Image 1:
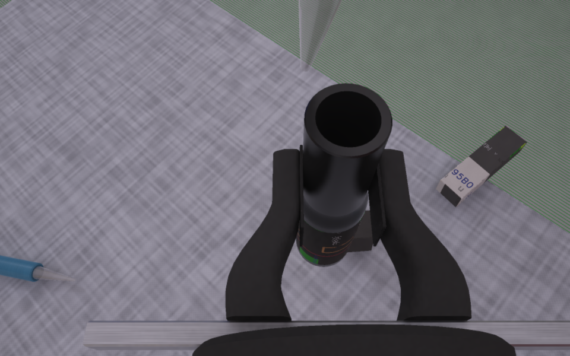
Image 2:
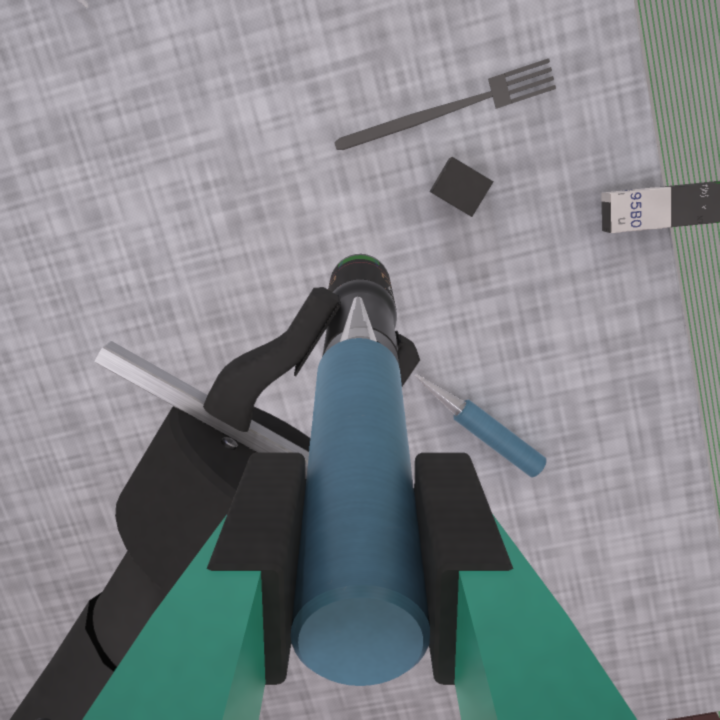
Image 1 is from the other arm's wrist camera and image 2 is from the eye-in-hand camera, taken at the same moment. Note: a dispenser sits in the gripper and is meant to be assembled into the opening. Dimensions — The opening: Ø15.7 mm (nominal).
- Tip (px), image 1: (305, 67)
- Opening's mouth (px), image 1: (348, 118)
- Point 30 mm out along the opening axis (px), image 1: (367, 25)
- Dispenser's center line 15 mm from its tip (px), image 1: (312, 30)
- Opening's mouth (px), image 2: (360, 364)
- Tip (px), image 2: (357, 300)
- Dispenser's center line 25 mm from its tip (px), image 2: (358, 343)
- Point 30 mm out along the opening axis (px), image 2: (361, 405)
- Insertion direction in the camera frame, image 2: [0.00, -0.31, 0.95]
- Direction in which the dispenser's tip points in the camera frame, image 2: [-0.01, -0.46, 0.89]
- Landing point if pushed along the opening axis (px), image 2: (357, 300)
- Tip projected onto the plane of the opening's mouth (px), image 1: (305, 69)
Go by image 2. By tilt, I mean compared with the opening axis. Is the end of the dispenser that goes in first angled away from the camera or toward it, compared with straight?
toward
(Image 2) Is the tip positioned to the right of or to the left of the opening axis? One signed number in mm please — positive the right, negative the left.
-1
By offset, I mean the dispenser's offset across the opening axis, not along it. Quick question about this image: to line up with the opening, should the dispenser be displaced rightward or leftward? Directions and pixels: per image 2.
It should be displaced rightward.
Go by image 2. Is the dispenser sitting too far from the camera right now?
No
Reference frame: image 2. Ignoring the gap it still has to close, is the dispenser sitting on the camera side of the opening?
Yes
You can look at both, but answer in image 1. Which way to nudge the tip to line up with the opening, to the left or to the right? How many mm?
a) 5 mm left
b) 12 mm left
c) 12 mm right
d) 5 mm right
c
